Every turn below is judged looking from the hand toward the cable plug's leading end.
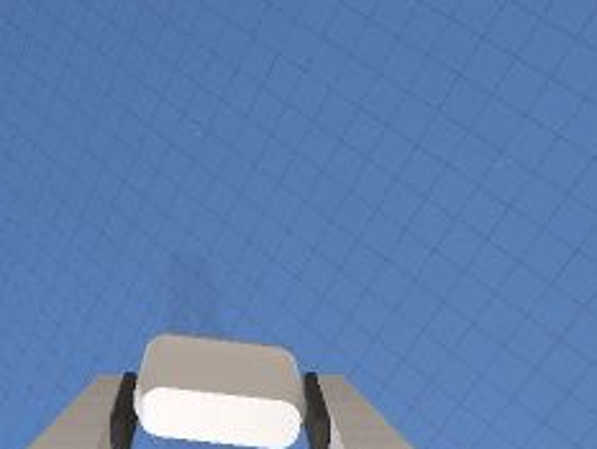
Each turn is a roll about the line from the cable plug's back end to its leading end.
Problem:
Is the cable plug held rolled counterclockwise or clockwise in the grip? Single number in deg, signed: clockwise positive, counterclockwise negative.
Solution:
6.8
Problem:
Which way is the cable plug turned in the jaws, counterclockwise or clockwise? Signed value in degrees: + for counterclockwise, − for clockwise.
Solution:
-6.8
